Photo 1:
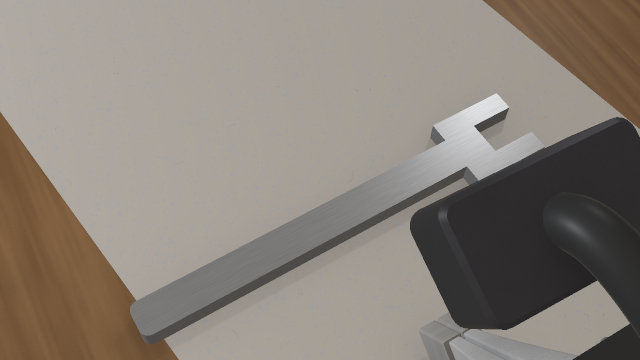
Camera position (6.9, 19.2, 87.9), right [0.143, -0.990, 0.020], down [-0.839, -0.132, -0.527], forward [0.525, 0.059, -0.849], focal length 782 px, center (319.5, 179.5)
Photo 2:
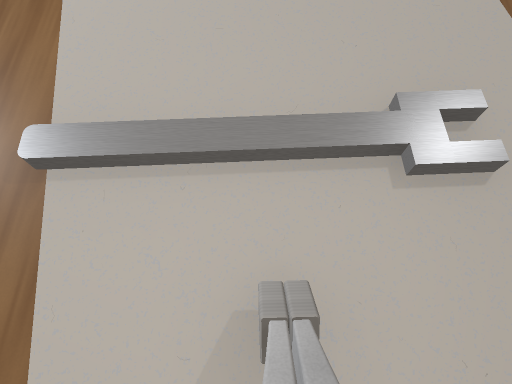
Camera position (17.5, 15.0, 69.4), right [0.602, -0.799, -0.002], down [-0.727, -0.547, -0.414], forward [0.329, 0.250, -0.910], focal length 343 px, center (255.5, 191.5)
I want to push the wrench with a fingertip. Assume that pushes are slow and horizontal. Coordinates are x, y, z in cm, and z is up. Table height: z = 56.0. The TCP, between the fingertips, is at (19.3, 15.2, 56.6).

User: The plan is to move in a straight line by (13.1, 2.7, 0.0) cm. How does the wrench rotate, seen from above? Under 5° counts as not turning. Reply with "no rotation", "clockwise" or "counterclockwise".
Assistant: counterclockwise
